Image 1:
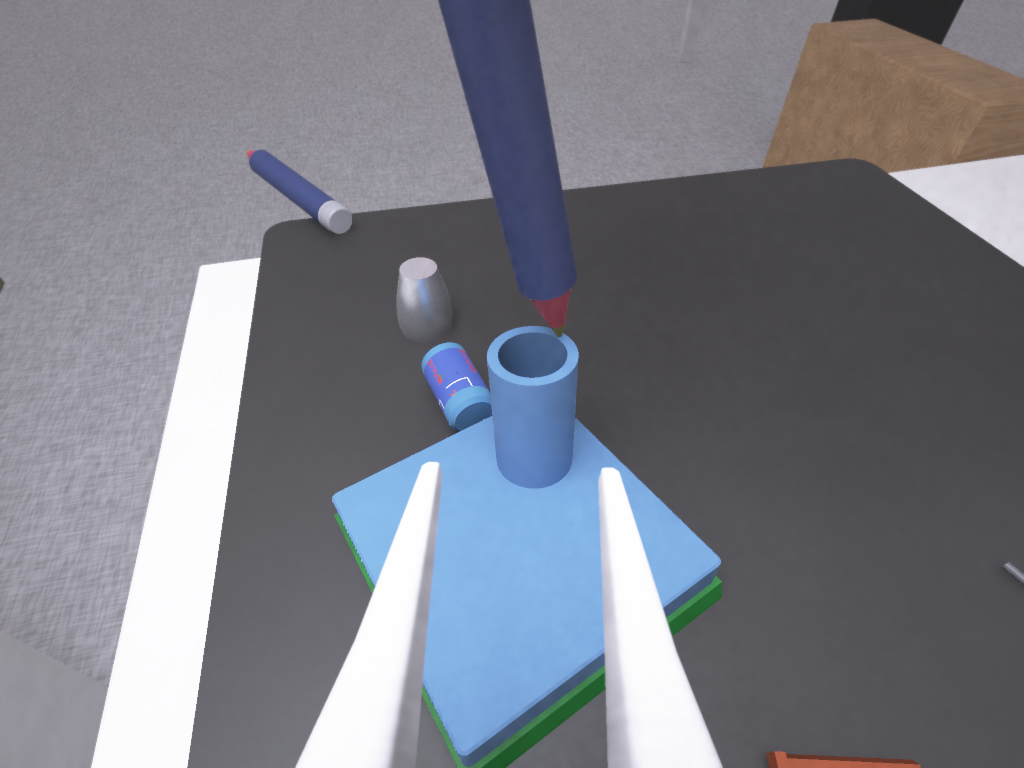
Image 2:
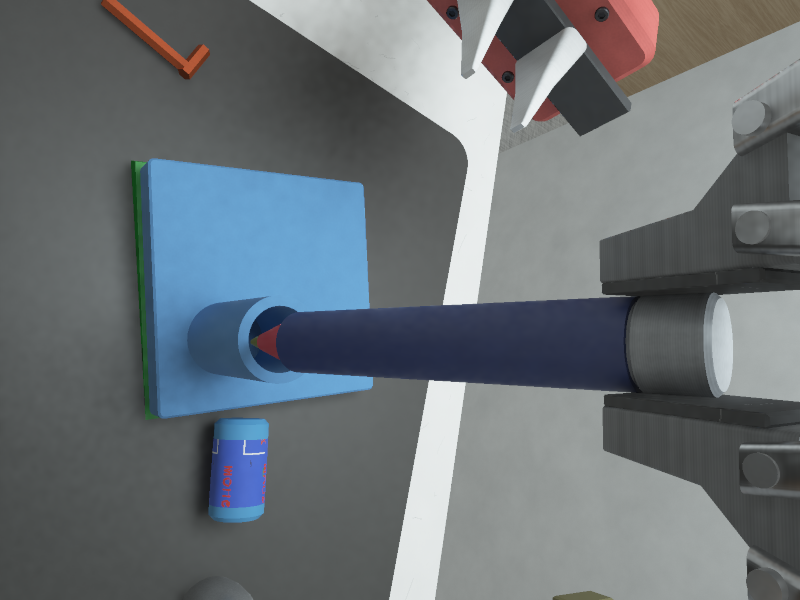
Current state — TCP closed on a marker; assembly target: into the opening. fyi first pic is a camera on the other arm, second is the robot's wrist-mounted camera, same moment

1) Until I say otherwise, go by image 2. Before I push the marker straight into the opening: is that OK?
Not yet. Tilt the marker's back end 12 deg nearer to the camera, pivoting on its leading end. Shift the marker 11 mm further from the camera. Then slide it straight in.
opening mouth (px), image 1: x=532, y=354
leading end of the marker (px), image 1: x=559, y=335
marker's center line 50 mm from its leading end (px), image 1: x=530, y=205
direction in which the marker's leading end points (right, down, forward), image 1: [0.22, 0.62, 0.75]
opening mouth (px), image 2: x=280, y=339
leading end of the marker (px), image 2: x=252, y=341
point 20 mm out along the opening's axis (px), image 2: x=308, y=339
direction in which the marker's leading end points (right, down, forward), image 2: [-0.76, 0.04, 0.65]
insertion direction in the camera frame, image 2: [-0.60, 0.04, 0.80]
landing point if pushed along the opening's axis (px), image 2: x=249, y=341
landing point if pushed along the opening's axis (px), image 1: x=559, y=341
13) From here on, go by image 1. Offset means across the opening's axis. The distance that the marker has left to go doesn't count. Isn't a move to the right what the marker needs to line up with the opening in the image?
No
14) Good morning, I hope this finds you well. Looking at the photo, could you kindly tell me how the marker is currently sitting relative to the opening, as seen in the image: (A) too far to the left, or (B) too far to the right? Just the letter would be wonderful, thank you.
B
